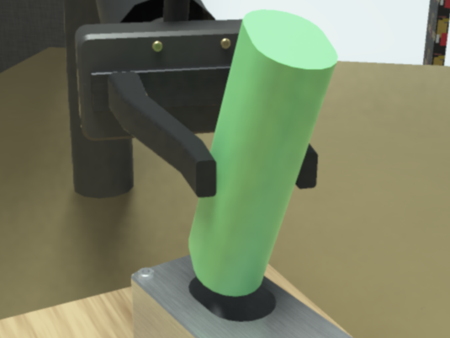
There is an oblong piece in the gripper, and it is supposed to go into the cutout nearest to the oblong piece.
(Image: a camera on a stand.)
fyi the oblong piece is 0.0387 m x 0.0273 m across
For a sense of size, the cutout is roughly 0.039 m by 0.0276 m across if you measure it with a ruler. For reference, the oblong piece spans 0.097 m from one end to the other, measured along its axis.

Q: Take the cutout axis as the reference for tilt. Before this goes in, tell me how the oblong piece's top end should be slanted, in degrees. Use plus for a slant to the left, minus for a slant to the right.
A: +11.5°

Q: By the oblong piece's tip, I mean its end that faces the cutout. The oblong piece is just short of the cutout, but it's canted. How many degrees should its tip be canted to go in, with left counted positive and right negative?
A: -11.5°

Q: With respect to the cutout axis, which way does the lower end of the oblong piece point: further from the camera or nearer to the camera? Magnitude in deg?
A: further, 14.6°

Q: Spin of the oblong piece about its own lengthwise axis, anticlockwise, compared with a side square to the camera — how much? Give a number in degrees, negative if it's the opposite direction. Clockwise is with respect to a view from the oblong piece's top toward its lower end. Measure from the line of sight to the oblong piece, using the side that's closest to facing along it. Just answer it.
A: 23.3

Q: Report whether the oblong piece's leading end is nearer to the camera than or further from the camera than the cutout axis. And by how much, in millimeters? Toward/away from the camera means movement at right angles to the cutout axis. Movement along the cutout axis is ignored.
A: further, 4.2 mm

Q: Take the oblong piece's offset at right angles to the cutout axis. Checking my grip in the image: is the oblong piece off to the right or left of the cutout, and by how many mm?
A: Left, 2.8 mm

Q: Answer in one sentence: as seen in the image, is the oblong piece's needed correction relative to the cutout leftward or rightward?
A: Its needed correction is rightward.

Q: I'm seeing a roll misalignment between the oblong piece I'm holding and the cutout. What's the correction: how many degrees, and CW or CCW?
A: 21.7° CCW

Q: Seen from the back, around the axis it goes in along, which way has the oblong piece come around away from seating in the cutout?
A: Clockwise

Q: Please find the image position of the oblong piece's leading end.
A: (225, 258)

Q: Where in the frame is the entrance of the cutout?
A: (231, 294)

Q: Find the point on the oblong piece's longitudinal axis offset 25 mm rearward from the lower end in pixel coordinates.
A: (239, 210)

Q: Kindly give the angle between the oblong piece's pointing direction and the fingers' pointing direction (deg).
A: 106.8°

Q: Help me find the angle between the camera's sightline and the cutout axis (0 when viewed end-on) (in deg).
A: 57.8°

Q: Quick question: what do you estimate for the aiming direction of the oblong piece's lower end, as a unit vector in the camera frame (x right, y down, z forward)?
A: [-0.19, 0.81, 0.56]

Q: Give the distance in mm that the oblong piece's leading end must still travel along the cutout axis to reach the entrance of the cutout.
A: 13.4 mm

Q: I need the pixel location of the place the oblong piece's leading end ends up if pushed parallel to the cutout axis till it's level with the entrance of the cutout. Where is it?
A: (224, 288)

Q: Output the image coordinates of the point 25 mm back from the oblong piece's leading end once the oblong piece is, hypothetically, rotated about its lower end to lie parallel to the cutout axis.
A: (226, 199)
